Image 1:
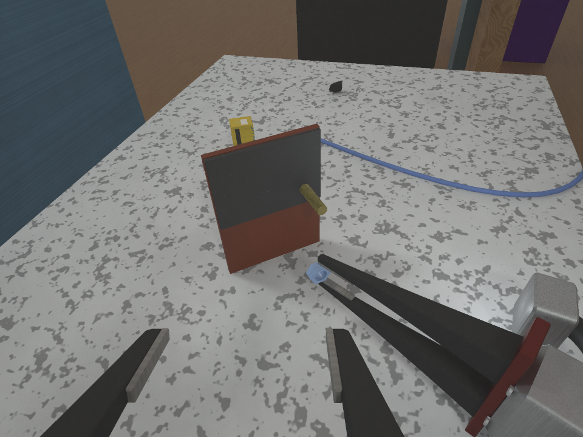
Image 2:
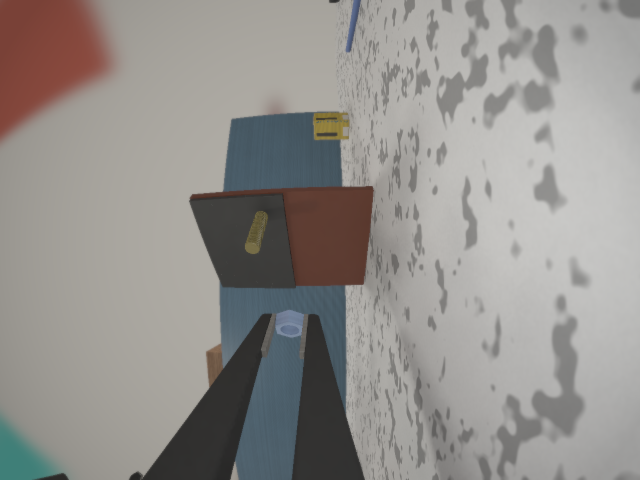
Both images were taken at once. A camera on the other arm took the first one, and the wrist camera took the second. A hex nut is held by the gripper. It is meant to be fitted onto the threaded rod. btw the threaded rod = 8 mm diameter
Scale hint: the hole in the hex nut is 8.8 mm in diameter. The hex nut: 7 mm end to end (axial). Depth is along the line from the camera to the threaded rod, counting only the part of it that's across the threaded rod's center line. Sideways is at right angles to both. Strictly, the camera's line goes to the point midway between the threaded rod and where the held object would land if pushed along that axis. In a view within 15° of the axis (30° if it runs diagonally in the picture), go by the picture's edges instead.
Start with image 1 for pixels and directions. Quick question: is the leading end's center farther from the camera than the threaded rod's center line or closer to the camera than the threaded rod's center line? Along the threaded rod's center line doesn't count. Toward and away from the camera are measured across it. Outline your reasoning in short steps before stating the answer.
Image 1: leading end at [315, 268], threaded rod at [322, 210]
Image 2: leading end at [291, 317], threaded rod at [252, 248]
Let g be the gap along the axis, d the offset away from image 1's camera, and s the offset to the right in image 1
s ≈ -26.1 mm
In image 1 it looks 26.8 mm out along the axis: 0.75 g + 0.66 d + 0.04 s = 26.8
In image 2 it looks 26.6 mm out along the axis: 0.7 g - 0.53 d - 0.48 s = 26.6
Solving: g = 28.0 mm, d = 10.4 mm
So: Farther
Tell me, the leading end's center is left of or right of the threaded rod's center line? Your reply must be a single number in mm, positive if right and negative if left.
-26.1
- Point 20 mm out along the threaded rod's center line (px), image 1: [336, 229]
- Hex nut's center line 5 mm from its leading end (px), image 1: [319, 273]
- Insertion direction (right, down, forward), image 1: [-0.41, -0.60, 0.69]
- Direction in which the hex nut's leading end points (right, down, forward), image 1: [-0.41, -0.60, 0.69]
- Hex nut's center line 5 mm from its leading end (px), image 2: [290, 326]
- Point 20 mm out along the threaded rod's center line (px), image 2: [243, 278]
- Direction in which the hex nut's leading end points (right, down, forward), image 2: [0.01, -0.64, 0.76]
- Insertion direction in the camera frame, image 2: [0.01, -0.64, 0.76]
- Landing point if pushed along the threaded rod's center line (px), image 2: [295, 274]
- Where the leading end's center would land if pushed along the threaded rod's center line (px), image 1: [297, 241]
